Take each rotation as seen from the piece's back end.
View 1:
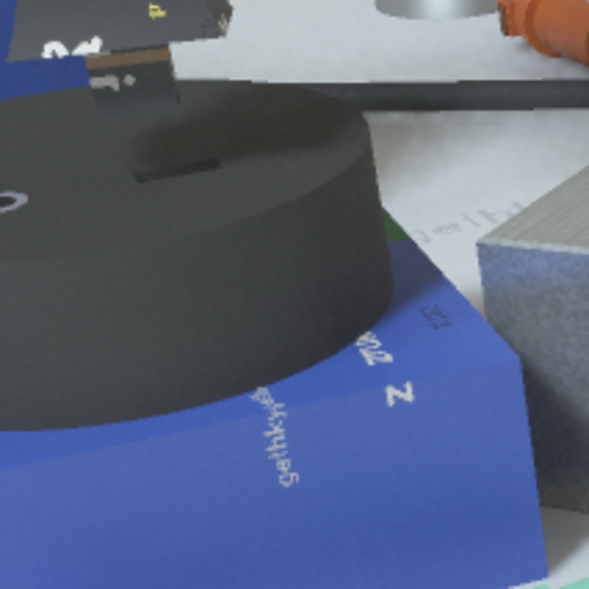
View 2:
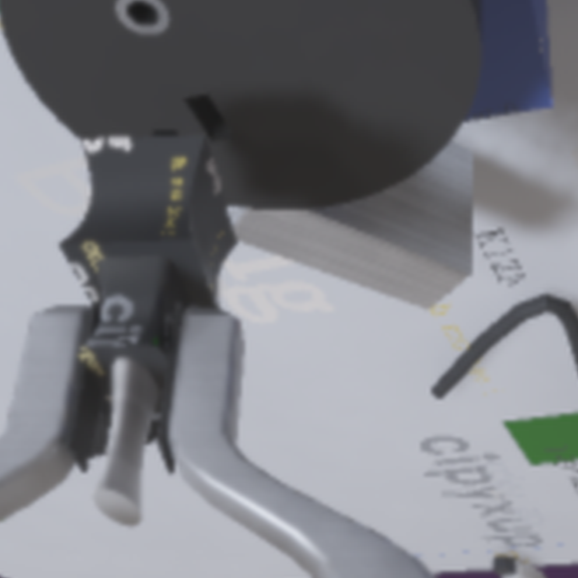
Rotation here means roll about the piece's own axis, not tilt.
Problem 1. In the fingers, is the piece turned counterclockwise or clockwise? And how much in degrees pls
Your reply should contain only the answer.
5.3° counterclockwise

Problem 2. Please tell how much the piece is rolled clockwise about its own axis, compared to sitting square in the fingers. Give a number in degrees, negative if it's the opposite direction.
-5.3

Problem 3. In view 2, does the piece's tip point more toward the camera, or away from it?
Away
